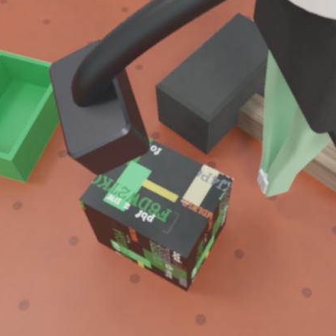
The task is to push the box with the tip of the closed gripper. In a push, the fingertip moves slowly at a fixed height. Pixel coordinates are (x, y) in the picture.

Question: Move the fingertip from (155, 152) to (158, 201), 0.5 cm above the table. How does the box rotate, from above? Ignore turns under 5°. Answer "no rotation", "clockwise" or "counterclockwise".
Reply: counterclockwise
